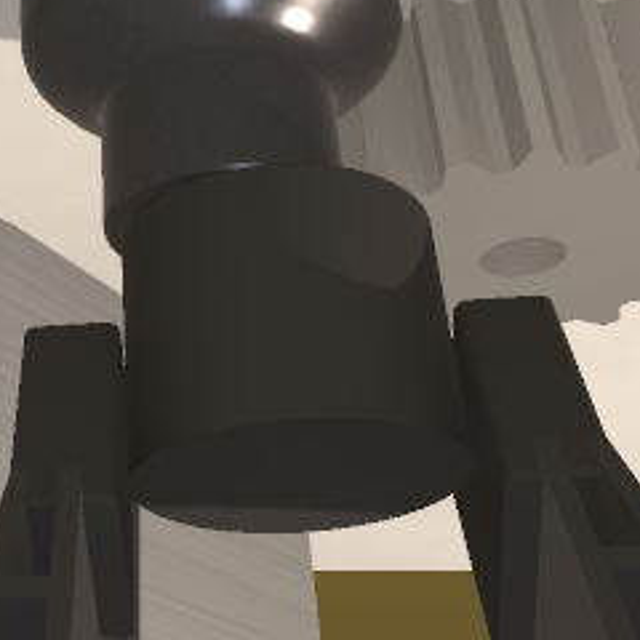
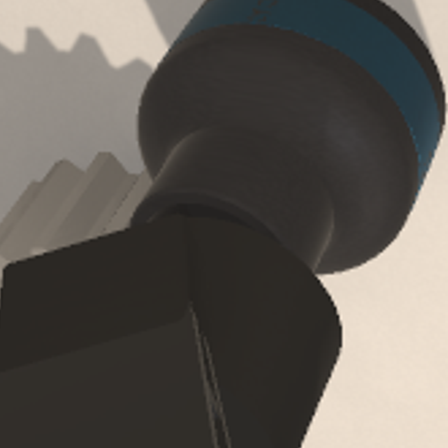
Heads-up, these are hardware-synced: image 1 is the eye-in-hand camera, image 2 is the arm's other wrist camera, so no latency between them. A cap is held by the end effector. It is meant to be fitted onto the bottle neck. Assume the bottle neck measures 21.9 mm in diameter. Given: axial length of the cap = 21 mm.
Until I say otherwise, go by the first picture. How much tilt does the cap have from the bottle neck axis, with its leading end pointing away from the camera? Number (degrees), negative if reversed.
0
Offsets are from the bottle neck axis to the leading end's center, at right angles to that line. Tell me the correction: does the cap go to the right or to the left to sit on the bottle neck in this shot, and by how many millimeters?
To the left, 4.1 millimeters
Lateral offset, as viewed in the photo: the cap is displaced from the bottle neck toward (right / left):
Right
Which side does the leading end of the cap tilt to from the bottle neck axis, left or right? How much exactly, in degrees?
0°
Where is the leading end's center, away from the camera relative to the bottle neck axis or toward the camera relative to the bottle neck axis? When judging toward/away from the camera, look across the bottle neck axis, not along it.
toward
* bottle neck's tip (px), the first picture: (226, 229)
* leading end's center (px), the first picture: (274, 240)
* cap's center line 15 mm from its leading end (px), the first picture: (292, 408)
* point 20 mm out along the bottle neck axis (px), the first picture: (244, 451)
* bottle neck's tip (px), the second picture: (212, 264)
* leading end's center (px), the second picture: (232, 306)
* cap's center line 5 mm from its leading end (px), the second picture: (216, 336)
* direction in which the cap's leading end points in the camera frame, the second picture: [0.41, -0.50, 0.76]
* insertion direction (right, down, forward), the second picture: [0.41, -0.50, 0.76]
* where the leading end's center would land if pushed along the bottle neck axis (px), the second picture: (240, 291)
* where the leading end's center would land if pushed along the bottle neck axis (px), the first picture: (271, 214)
